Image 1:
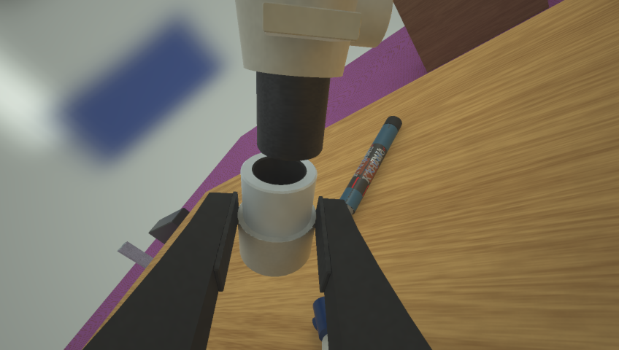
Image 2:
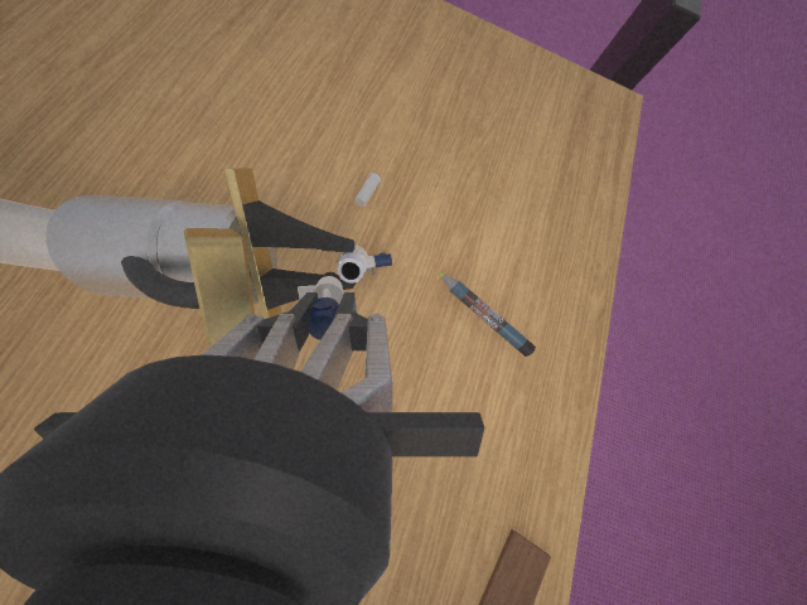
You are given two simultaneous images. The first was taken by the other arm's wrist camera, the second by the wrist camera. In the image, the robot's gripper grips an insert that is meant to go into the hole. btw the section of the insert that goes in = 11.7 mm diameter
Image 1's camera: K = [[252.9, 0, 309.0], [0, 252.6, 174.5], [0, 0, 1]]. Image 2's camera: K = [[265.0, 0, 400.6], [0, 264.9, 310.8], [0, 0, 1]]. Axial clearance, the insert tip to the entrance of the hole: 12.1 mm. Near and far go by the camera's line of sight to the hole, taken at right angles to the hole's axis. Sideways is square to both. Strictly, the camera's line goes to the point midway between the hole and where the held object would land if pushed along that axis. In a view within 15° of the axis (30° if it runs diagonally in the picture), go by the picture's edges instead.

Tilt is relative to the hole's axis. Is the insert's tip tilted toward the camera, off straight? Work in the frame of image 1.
Yes.
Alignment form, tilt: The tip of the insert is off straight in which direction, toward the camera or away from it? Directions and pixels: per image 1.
The tip is off straight by 7.2° toward the camera.
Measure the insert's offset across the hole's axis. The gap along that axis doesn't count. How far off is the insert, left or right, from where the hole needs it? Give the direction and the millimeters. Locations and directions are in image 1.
1.9 mm right
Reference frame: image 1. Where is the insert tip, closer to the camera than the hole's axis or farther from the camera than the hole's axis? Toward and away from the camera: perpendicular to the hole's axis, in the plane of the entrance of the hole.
closer
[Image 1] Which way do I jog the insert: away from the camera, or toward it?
away
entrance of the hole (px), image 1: (279, 168)
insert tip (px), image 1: (290, 148)
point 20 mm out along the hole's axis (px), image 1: (283, 85)
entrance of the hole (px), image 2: (350, 271)
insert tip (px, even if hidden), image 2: (330, 279)
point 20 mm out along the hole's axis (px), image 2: (346, 282)
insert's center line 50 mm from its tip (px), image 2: (325, 317)
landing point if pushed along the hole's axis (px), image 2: (334, 273)
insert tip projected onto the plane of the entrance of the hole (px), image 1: (286, 199)
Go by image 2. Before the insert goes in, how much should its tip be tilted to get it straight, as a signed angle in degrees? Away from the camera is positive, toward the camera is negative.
-3.6°
